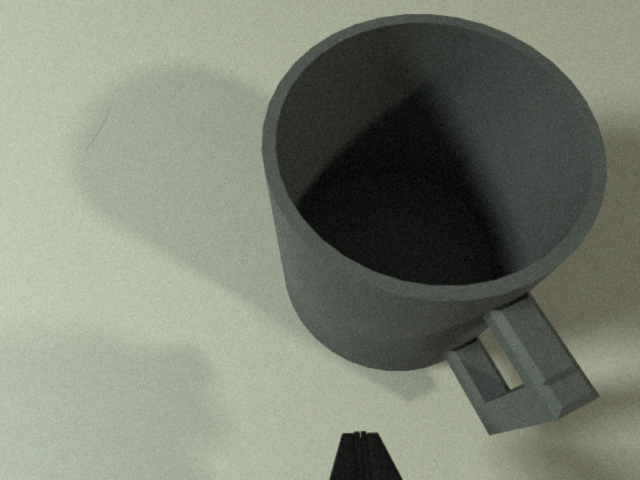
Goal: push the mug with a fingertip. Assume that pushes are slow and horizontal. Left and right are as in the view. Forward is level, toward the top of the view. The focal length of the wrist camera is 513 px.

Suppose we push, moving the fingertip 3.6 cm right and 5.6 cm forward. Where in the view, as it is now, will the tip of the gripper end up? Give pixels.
[472, 247]

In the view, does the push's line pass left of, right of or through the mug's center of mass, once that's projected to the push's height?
Right of it

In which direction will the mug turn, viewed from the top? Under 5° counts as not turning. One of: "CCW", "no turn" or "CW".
CCW
